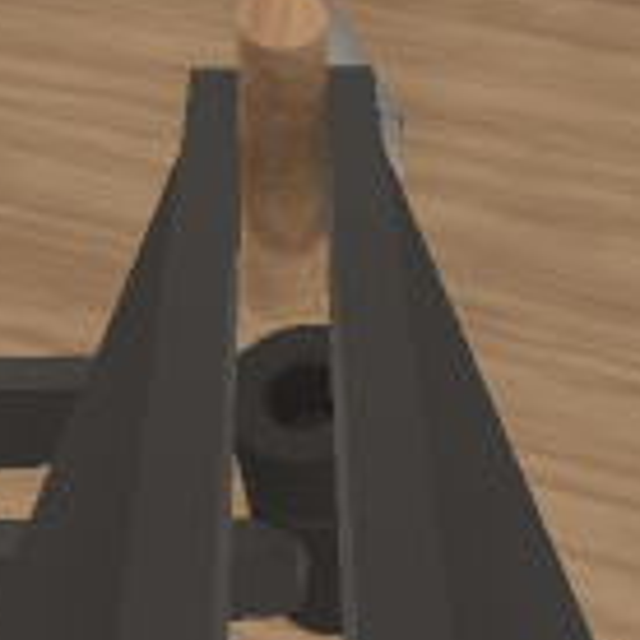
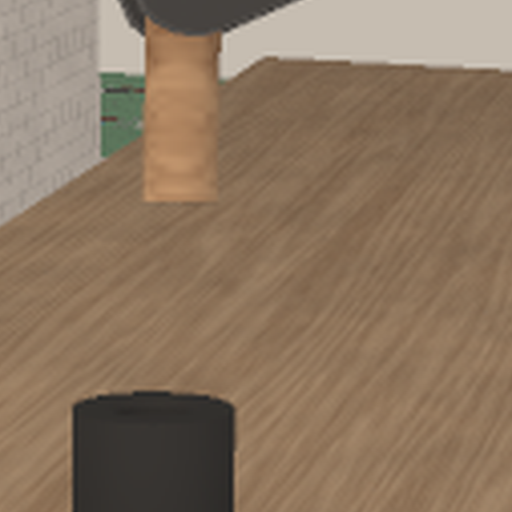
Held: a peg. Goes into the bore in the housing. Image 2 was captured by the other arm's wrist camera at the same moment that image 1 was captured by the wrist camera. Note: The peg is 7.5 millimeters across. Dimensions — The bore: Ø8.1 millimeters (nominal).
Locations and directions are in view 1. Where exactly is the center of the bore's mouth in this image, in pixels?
(304, 391)
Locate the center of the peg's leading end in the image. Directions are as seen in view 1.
(283, 290)
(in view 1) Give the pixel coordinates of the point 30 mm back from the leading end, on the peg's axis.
(282, 89)
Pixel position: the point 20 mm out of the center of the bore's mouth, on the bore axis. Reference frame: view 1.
(282, 275)
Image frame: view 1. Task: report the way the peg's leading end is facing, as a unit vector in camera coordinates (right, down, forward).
[0.00, 0.68, 0.73]
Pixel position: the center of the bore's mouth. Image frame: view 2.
(153, 407)
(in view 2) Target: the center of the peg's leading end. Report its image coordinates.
(179, 201)
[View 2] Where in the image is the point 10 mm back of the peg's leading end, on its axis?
(181, 100)
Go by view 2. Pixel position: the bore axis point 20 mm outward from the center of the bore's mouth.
(154, 211)
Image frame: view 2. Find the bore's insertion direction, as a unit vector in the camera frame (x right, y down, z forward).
[0.00, 0.97, 0.25]
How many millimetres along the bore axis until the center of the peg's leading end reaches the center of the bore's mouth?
20.9 mm
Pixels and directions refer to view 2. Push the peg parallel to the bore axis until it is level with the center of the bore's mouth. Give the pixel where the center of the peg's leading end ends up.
(178, 406)
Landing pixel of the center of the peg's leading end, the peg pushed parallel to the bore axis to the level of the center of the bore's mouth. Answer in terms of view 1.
(306, 412)
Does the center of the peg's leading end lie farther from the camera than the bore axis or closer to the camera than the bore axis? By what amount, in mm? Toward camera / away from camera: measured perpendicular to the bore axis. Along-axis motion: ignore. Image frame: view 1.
Closer, 2.6 mm
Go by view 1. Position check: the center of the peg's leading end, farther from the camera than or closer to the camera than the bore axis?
Closer
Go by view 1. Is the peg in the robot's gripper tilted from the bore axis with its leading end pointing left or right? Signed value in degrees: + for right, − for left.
-6
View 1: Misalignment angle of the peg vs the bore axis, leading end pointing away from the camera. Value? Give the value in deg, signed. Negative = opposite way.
3
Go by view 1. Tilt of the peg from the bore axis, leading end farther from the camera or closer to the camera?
Farther
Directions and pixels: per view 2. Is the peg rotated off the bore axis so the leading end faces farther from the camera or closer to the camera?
Closer
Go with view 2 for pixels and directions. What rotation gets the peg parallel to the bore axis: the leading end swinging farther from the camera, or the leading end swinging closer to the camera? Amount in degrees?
Farther, 6°
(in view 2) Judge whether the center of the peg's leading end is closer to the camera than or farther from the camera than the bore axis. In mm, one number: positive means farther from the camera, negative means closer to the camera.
0.5
